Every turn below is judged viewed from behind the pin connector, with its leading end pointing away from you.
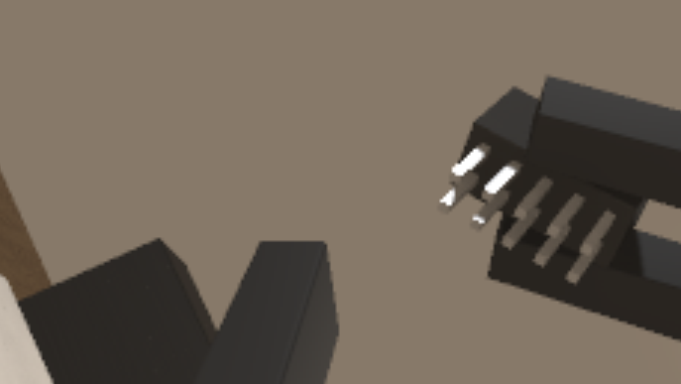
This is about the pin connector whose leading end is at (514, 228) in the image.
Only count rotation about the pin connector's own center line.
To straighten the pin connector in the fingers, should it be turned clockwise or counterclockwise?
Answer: clockwise
